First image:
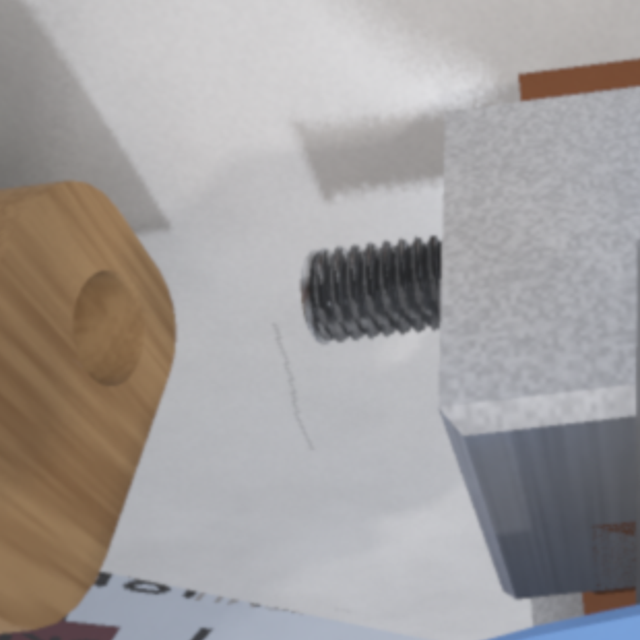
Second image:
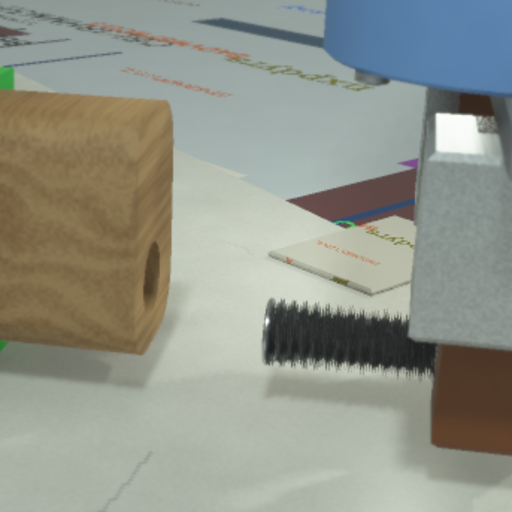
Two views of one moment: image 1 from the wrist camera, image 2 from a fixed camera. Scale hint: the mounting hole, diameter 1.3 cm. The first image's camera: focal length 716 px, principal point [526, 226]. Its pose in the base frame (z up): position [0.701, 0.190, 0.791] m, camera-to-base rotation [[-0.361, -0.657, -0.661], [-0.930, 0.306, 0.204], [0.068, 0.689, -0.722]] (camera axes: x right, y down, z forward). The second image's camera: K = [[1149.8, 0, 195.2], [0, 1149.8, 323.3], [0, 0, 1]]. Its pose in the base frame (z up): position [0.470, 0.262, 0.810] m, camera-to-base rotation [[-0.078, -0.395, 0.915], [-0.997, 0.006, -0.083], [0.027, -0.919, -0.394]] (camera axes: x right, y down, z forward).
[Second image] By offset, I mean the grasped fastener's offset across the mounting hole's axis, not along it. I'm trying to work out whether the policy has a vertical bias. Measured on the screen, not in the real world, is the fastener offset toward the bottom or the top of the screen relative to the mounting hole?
Bottom
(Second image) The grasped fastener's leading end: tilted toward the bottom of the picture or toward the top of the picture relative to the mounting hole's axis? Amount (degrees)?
0°
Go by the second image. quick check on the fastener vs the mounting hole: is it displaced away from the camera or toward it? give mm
toward the camera, 3 mm
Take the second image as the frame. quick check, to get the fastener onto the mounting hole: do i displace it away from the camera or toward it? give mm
away from the camera, 3 mm
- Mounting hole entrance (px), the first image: [111, 327]
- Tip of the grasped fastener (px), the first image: [316, 297]
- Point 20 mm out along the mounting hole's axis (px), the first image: [286, 306]
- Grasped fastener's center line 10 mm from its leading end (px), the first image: [397, 287]
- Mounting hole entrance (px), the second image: [151, 278]
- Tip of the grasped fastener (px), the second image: [266, 331]
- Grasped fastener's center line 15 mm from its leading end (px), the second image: [355, 340]
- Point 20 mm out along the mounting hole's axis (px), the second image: [265, 289]
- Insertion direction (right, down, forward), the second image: [-0.98, -0.10, 0.16]
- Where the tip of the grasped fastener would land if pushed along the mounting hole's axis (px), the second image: [145, 318]
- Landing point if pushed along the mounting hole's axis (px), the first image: [148, 317]
